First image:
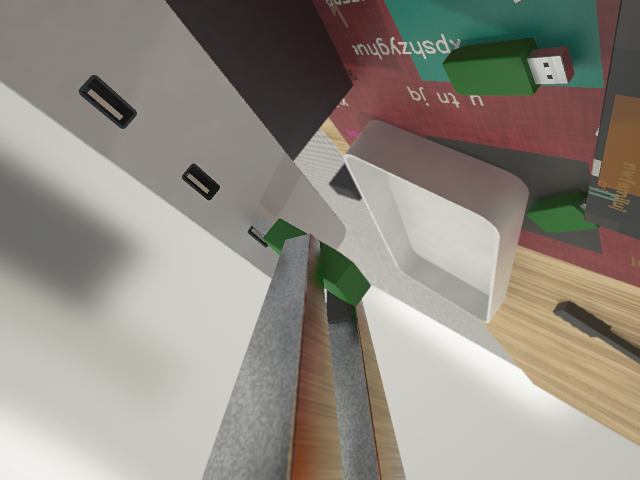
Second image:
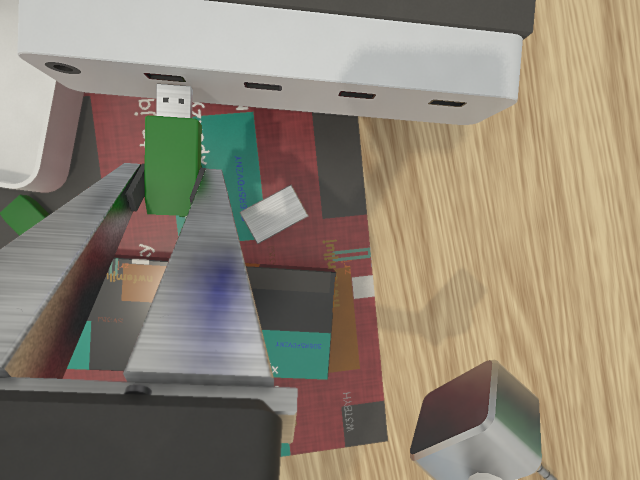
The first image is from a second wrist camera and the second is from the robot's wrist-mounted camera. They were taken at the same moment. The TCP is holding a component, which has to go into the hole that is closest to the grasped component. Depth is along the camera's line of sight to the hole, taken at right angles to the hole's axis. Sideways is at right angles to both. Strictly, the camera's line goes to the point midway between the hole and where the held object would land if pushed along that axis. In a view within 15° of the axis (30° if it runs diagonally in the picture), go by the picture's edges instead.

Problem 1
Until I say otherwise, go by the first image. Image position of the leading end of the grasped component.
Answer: [263, 229]

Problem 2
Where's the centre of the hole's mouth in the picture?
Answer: [261, 234]

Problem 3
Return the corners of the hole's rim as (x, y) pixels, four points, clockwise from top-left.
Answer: [256, 221], [273, 236], [266, 246], [248, 231]

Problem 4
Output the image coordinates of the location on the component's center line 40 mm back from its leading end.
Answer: [337, 275]

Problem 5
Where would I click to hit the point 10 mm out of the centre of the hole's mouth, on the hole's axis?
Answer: [277, 244]

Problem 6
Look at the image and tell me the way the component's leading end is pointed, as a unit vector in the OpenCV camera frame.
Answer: [-0.66, -0.39, 0.64]

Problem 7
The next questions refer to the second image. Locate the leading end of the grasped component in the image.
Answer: [175, 86]

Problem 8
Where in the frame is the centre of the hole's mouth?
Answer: [165, 77]

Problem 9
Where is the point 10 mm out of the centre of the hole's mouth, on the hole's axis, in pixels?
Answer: [164, 105]

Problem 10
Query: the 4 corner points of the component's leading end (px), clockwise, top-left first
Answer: [156, 83], [190, 85], [193, 89], [159, 87]

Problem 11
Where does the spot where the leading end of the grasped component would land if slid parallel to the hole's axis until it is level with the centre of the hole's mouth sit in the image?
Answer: [175, 80]

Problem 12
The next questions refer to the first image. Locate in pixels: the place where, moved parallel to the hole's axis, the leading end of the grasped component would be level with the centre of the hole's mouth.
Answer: [260, 226]

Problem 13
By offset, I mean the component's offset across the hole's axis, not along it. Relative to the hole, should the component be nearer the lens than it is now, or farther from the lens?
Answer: Farther

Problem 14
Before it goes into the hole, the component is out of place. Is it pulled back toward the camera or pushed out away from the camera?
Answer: Pulled back

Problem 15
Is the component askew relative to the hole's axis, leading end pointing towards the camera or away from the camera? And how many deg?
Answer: away, 1°

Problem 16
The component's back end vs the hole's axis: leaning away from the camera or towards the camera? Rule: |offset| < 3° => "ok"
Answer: ok

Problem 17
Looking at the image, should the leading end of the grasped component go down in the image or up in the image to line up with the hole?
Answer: down

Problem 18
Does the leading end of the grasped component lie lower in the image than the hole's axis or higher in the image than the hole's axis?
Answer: higher

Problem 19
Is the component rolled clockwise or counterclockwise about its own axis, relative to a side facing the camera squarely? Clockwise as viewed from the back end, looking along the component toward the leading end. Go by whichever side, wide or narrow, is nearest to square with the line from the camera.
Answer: clockwise

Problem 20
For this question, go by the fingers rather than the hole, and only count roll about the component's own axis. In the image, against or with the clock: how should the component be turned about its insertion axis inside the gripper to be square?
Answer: against the clock

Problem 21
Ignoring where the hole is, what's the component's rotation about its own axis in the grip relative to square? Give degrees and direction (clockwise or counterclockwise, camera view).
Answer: 4° clockwise
